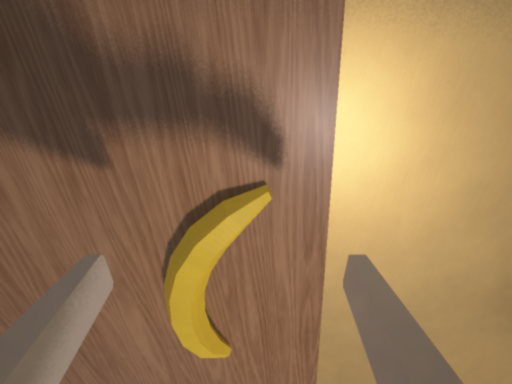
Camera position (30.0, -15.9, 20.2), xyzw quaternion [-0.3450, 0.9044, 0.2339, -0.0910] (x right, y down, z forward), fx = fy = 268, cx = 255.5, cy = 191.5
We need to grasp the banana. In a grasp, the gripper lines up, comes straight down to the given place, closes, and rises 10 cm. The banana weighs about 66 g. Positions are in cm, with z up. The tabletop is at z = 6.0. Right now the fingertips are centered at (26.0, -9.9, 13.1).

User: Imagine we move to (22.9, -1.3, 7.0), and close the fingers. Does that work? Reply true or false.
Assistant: true

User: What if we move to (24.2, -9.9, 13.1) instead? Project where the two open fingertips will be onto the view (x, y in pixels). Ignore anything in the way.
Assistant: (153, 292) and (376, 292)

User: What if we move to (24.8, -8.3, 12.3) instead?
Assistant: (127, 290) and (329, 290)

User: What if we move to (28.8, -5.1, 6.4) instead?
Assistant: (82, 209) and (221, 209)
